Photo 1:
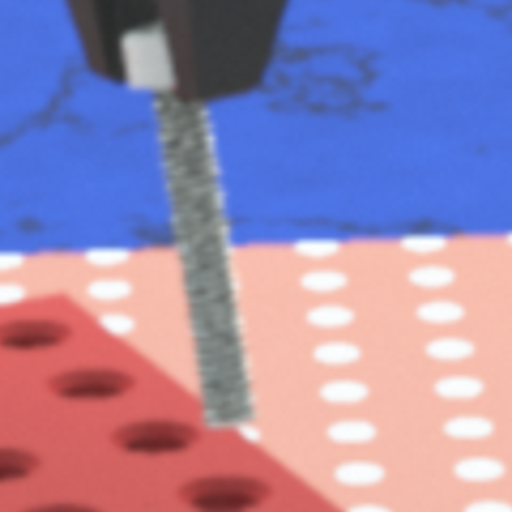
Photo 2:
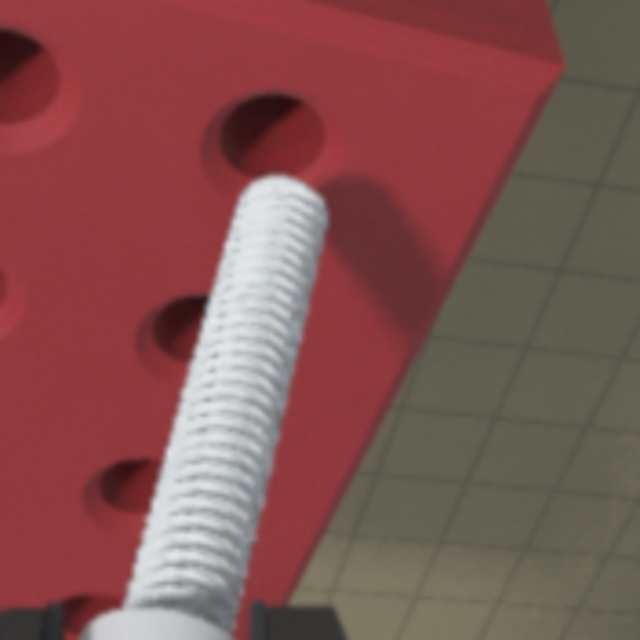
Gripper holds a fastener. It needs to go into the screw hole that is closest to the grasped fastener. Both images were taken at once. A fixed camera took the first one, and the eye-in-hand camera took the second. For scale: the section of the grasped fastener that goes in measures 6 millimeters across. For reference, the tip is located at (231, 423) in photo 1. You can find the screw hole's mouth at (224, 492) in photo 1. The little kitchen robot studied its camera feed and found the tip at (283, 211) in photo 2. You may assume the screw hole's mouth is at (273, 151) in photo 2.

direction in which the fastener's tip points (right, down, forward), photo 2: [0.15, -0.76, 0.64]
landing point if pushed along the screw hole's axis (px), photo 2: (275, 138)
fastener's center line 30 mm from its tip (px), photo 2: (192, 564)
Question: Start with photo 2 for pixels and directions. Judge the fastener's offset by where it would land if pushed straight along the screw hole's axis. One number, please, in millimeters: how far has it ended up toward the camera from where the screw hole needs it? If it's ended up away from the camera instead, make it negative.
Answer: +1 mm
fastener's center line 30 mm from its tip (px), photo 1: (186, 142)
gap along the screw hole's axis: 8 mm
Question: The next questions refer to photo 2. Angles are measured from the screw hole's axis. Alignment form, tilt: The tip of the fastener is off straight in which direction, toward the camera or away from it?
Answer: The tip is off straight by 2° away from the camera.
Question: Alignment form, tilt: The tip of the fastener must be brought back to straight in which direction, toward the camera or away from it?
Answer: The tip must be brought back 2° toward the camera.
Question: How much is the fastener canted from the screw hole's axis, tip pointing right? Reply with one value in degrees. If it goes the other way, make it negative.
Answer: 13
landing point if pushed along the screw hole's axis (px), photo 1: (232, 490)
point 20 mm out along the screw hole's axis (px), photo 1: (221, 314)
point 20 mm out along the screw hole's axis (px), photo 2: (295, 356)
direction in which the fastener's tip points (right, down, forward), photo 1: [0.19, 0.96, 0.19]
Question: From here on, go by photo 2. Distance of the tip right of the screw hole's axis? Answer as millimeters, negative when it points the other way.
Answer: 0
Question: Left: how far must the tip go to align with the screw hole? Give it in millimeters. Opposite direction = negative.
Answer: 0
